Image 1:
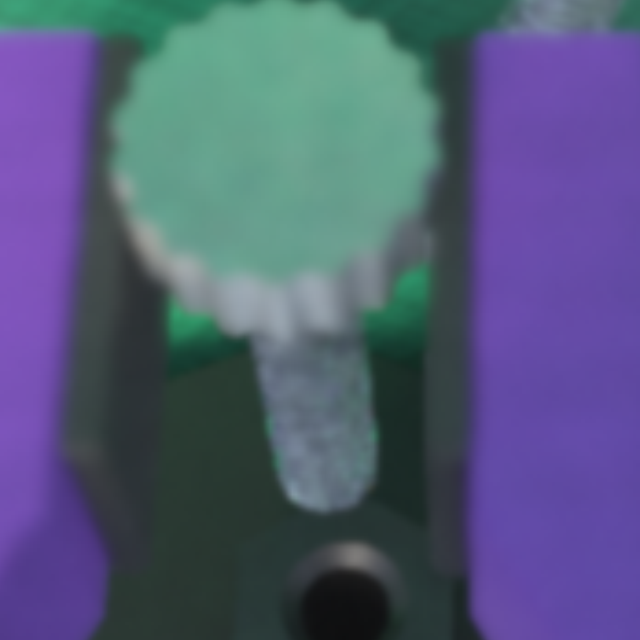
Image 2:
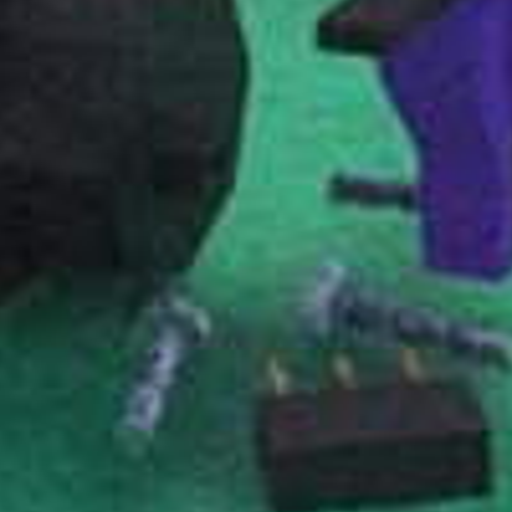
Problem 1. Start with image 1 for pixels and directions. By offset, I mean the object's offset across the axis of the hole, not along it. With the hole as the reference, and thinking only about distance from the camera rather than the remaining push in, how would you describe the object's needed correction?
Closer to the camera
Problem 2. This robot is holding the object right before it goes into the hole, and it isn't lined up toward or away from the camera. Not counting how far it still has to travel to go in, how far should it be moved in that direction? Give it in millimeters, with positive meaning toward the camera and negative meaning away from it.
+1.0 mm
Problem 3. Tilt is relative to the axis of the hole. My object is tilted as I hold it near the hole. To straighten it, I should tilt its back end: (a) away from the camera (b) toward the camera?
a
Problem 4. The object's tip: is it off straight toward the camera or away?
Away, by 2°.
